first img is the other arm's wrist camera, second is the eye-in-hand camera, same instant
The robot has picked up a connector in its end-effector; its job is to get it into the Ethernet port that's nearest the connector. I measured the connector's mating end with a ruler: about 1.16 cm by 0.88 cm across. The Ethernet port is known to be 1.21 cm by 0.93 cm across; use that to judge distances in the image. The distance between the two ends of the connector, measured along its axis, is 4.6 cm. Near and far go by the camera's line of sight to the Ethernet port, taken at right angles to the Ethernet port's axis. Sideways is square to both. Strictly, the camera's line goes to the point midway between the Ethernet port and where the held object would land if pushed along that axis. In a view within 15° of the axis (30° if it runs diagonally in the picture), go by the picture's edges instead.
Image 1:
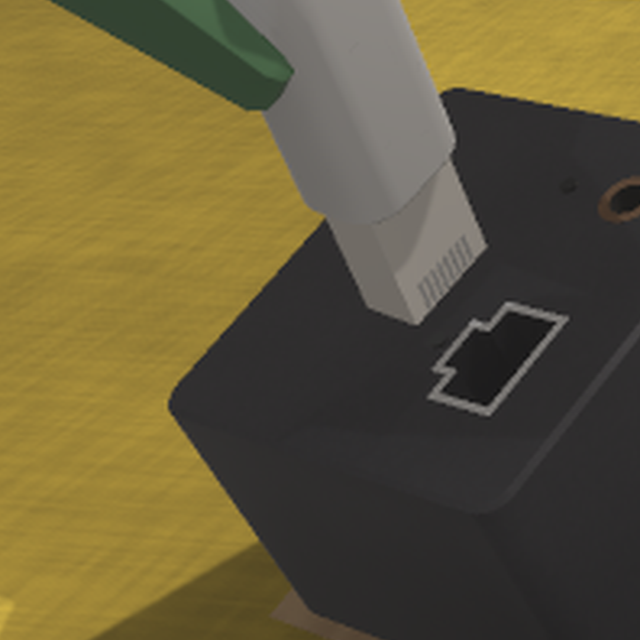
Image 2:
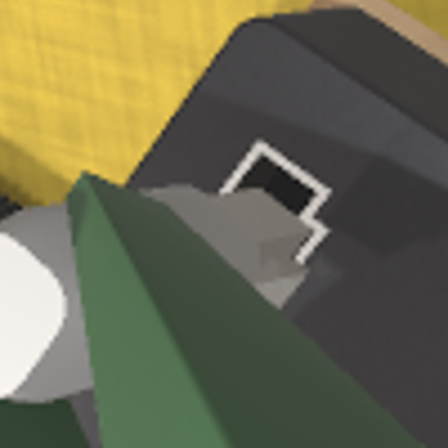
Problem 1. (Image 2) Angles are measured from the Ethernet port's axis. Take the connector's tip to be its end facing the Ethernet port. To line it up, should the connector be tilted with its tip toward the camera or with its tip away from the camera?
Tilt it 5° with its tip away from the camera.
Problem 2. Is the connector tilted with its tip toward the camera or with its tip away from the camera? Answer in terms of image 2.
It's tilted 5° with its tip toward the camera.
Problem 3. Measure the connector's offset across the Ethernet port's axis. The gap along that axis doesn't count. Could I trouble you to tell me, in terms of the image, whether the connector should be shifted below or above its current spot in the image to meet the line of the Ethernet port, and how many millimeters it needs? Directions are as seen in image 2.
Above, 3.2 mm
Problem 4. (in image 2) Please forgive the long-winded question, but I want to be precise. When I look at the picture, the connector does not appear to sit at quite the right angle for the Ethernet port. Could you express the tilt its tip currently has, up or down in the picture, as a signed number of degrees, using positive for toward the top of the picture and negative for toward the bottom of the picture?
-6°
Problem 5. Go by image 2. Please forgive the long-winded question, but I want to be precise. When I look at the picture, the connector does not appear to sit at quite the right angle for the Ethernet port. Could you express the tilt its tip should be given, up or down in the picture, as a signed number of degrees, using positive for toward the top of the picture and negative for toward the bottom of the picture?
+6°
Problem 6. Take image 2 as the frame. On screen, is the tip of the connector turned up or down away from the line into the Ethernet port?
down
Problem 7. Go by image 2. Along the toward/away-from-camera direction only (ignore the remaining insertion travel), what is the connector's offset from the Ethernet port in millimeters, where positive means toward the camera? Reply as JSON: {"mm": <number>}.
{"mm": 1.8}
